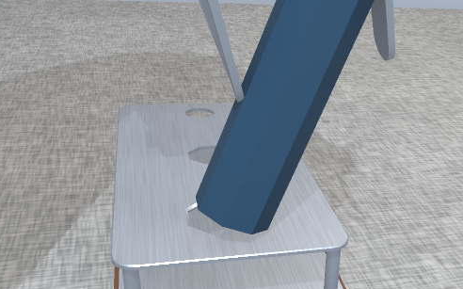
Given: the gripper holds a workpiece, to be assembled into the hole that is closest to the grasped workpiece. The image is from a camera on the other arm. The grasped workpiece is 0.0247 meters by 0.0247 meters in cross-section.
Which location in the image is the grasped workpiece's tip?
(231, 213)

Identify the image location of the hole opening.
(228, 214)

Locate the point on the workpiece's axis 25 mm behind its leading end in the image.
(260, 148)

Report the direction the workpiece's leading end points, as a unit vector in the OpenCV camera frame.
[-0.43, 0.85, 0.31]

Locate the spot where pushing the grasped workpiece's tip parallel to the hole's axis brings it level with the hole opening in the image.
(232, 230)

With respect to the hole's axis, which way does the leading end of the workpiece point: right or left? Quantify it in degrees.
22 degrees left

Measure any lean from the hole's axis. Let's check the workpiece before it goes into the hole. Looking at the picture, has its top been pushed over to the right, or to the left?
Right

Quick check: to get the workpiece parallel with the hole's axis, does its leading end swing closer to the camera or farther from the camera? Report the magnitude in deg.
4 degrees farther

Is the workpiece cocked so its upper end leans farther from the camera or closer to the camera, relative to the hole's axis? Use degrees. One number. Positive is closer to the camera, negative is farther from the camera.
-4

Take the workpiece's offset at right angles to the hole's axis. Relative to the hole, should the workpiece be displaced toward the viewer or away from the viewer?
Away from the viewer

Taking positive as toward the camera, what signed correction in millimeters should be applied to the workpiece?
-12 mm
